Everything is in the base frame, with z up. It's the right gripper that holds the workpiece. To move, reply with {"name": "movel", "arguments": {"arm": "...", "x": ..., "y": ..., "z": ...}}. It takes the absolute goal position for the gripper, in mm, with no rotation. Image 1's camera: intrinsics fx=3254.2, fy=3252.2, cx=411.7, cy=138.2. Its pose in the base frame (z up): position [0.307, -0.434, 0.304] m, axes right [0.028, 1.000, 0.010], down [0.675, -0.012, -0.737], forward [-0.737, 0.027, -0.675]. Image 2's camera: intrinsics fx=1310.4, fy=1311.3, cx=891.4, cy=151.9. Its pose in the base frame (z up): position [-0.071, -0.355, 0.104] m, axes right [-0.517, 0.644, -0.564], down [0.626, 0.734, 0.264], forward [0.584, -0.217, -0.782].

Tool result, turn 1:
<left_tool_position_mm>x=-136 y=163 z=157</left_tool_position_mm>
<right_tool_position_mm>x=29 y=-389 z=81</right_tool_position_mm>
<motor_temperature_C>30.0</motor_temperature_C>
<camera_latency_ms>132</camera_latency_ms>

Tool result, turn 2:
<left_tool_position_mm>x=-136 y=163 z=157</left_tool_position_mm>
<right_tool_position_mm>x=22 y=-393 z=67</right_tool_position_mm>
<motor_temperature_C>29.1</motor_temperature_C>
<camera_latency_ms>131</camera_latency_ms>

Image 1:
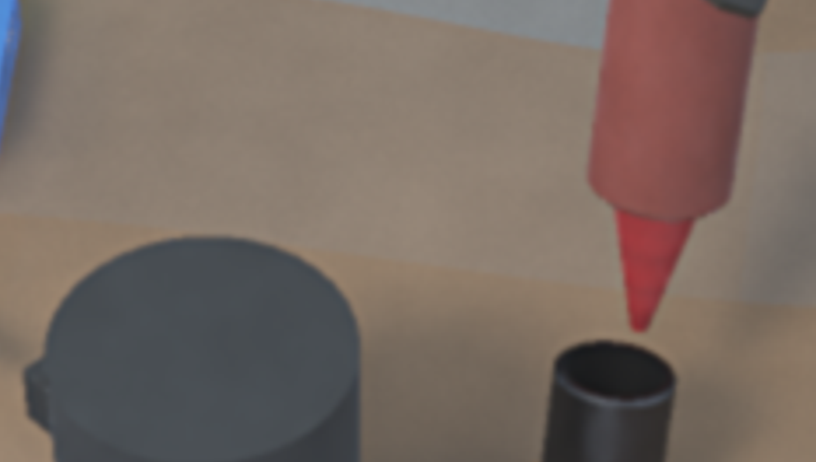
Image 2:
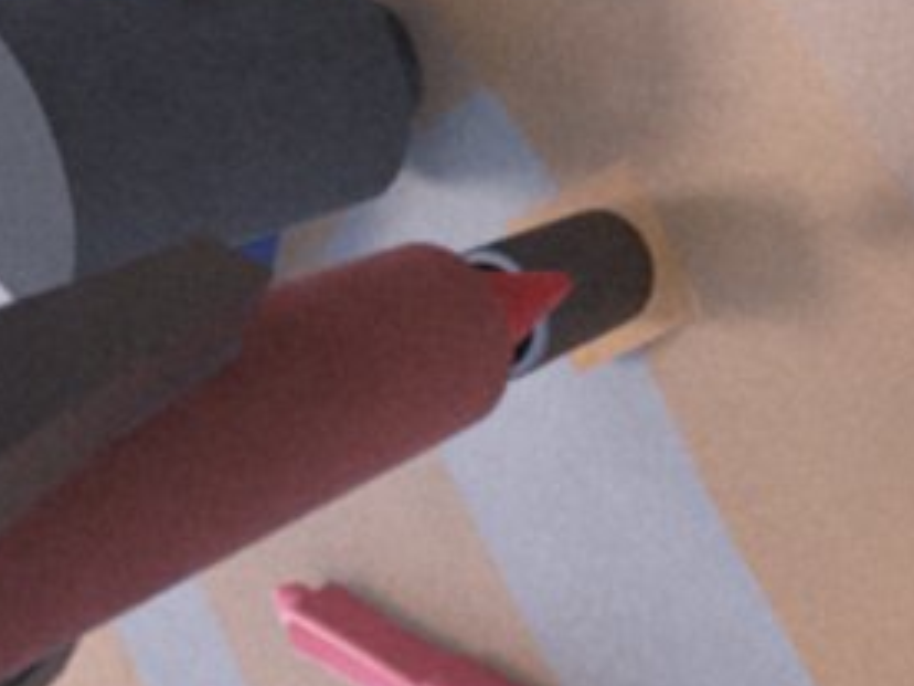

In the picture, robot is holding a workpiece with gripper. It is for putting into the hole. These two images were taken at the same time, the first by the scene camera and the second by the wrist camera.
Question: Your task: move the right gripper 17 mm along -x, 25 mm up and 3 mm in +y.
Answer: {"name": "movel", "arguments": {"arm": "right", "x": 5, "y": -390, "z": 92}}

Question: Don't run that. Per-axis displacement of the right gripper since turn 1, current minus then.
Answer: x=-7 y=-4 z=-14
